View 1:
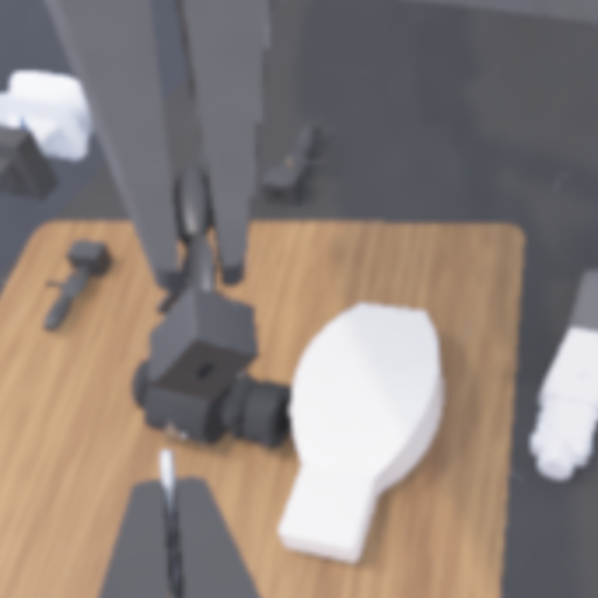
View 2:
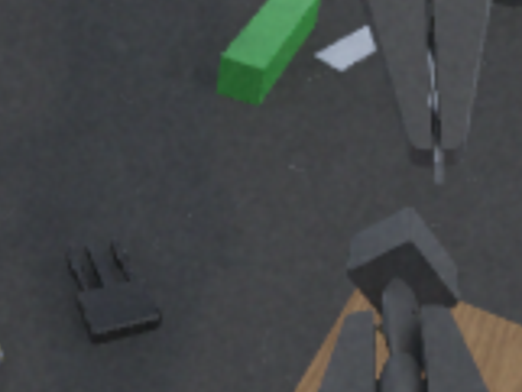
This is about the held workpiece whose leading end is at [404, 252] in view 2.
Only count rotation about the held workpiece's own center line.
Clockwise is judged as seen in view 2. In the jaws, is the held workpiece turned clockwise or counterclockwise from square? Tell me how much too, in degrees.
Counterclockwise, 30°
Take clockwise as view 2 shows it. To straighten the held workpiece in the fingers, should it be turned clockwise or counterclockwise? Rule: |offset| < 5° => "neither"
Clockwise
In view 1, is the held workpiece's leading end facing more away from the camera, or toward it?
Toward
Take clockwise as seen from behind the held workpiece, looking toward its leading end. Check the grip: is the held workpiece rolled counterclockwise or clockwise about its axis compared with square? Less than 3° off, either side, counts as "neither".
Counterclockwise
